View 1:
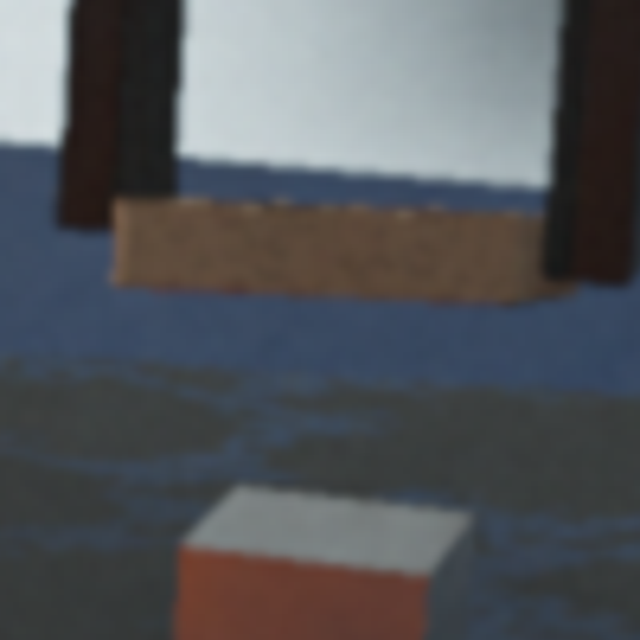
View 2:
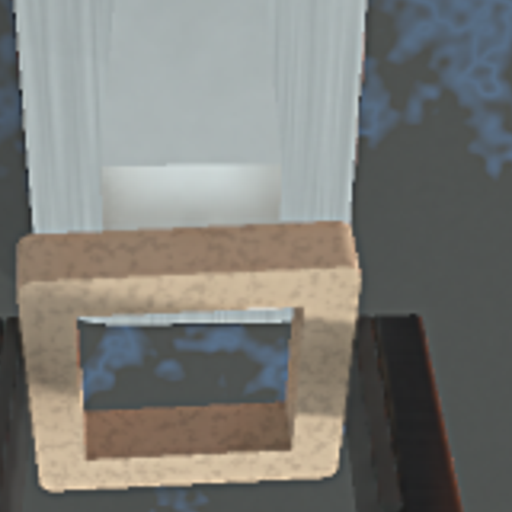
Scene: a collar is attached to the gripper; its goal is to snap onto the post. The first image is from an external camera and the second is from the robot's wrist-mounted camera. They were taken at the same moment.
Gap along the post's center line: 16.7 mm
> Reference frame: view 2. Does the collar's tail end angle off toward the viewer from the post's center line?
No
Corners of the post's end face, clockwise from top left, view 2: (100, 166), (282, 164), (276, 310), (107, 311)
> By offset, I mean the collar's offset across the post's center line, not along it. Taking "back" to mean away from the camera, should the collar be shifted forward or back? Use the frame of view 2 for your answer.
back
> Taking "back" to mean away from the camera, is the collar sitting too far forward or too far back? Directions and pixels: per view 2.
too far forward
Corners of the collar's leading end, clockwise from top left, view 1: (108, 287), (203, 279), (581, 296), (517, 306)
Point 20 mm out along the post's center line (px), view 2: (192, 372)
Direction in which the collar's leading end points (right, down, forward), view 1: [-0.04, 1.00, 0.05]
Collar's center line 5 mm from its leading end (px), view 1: (355, 217)
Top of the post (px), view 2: (191, 241)
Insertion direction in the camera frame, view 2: [0.01, -0.62, 0.78]
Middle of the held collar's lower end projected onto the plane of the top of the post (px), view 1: (336, 534)
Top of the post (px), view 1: (330, 529)
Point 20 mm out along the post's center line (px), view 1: (349, 240)
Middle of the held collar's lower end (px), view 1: (352, 292)
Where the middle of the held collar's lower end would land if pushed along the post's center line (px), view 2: (184, 230)
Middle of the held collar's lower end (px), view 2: (184, 338)
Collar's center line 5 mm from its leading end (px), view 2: (188, 382)
